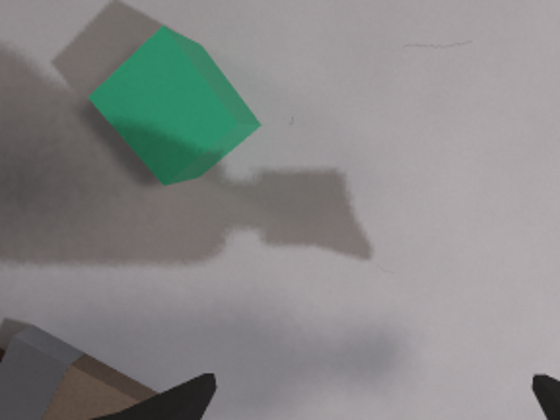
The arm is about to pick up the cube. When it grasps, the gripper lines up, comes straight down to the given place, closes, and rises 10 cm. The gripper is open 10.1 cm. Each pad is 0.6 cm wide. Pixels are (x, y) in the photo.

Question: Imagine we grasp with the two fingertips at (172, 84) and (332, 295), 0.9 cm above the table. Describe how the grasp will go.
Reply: A finger hits the cube on the way in.
